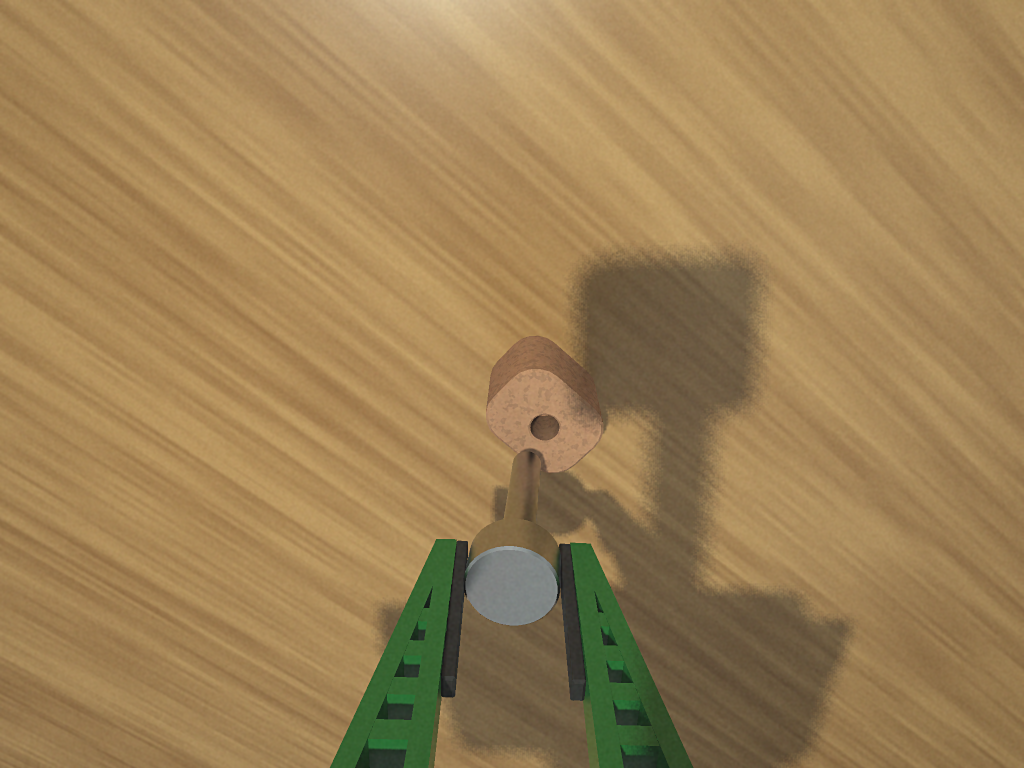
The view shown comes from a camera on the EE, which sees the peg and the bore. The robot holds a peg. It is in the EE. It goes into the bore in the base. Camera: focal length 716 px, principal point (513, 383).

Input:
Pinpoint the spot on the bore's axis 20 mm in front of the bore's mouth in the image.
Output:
(546, 467)
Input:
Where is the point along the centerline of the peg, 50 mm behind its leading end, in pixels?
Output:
(511, 585)
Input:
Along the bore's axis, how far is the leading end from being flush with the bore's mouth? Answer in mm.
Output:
5.4 mm
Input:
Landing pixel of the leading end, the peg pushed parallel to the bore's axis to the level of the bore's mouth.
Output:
(527, 451)
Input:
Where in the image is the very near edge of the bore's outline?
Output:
(544, 415)
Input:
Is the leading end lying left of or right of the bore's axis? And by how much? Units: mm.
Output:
Left, 4.8 mm
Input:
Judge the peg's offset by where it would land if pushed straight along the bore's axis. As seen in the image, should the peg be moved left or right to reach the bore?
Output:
Right
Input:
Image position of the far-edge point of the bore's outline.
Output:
(545, 441)
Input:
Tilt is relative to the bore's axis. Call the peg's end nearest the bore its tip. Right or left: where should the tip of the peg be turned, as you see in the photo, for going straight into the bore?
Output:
left
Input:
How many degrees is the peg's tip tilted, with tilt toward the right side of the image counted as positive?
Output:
3°
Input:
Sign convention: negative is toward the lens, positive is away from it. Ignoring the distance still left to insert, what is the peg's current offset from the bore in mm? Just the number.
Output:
6.9
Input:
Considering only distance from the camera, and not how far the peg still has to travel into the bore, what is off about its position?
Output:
It is too far from the camera
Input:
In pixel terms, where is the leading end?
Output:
(527, 461)
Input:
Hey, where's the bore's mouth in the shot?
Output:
(544, 428)
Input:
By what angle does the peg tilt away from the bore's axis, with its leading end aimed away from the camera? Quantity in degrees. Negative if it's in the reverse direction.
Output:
1
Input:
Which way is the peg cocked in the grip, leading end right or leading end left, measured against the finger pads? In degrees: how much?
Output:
Right, 5°
